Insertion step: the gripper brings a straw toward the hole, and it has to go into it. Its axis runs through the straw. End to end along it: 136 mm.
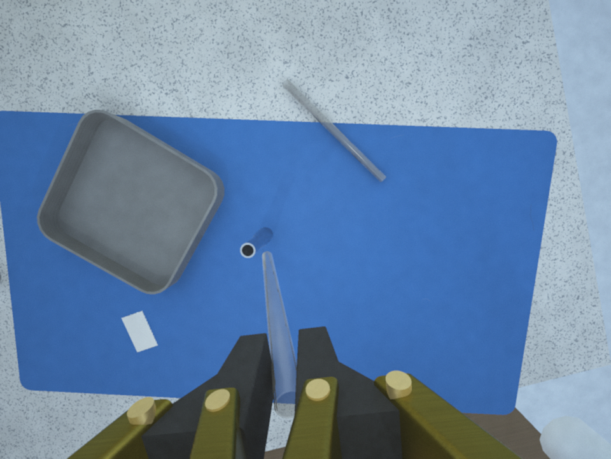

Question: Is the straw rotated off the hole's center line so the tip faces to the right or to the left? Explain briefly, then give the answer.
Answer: Tip at (267, 256)
50 mm back along its center line: (270, 279)
If it were straight, that would be at (252, 277)
The difference has a component of 18.0 px to the right
At about 1.79 px/mm, that's 18.0 / 1.79 = 10.1 mm
Its back end leans asin(10.1 / 50) = 12° that way, so its tip points to the left
Final answer: left
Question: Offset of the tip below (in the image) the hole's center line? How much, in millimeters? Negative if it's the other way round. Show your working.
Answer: Tip at (267, 256), hole at (247, 250)
Gap along the axis ≈ 6.4 mm
Pushed straight in, it lands at (268, 254)
Its miss has a component of 3.9 px toward the bottom of the picture
Scale that way ≈ 1.28 px/mm
Offset = 3.9 / 1.28 = 3.0 mm
Final answer: 3.0
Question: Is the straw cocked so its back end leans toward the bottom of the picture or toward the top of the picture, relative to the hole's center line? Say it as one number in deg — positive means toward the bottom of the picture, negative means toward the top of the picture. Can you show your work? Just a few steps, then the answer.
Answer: Tip at (267, 256)
50 mm back along its center line: (270, 279)
If it were straight, that would be at (252, 277)
The difference has a component of 3.2 px toward the bottom of the picture
At about 1.74 px/mm, that's 3.2 / 1.74 = 1.8 mm
Its back end leans asin(1.8 / 50) = 2° that way, so its tip points toward the top of the picture
Final answer: 2
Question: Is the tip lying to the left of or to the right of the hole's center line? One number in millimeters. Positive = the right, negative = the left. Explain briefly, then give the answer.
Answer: Tip at (267, 256), hole at (247, 250)
Gap along the axis ≈ 6.4 mm
Pushed straight in, it lands at (268, 254)
Its miss has a component of 20.7 px to the right
Scale that way ≈ 1.3 px/mm
Offset = 20.7 / 1.3 = 15.9 mm
Final answer: 15.9
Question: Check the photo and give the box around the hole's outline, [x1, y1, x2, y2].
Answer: [241, 244, 253, 256]
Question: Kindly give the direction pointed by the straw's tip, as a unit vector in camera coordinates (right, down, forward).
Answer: [-0.18, -0.16, 0.97]
